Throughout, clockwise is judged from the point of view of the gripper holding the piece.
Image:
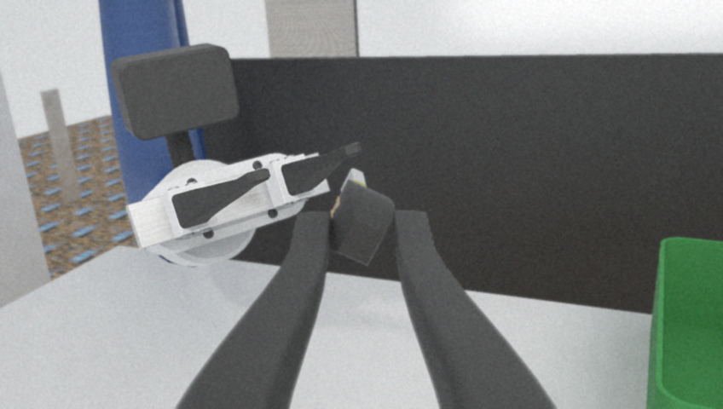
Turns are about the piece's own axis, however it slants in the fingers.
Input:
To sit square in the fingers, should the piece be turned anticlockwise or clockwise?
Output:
Anticlockwise
